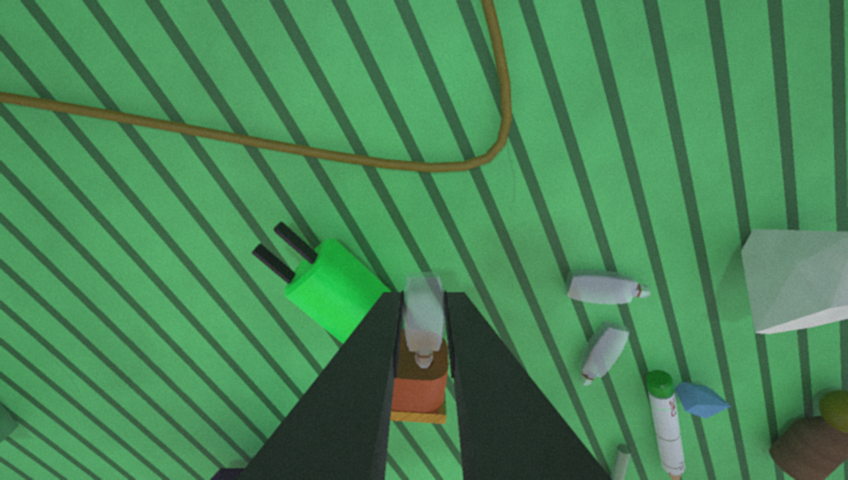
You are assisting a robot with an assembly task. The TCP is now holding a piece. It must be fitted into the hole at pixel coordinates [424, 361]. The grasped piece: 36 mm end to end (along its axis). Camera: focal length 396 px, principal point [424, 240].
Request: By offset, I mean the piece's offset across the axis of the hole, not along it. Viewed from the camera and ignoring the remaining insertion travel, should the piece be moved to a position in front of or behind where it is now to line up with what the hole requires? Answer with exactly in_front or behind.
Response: behind

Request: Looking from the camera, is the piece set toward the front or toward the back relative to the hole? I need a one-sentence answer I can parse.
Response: It is set toward the front.

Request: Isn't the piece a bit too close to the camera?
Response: Yes

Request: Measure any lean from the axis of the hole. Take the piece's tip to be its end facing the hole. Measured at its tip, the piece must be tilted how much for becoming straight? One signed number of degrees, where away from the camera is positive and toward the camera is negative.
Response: +8.1°

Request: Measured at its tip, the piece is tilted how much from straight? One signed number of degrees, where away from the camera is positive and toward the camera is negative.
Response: -8.1°

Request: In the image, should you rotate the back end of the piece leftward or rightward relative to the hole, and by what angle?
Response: Rightward, 5.9°

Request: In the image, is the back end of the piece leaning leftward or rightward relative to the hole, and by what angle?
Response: Leftward, 5.9°

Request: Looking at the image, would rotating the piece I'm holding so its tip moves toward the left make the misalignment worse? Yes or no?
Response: No
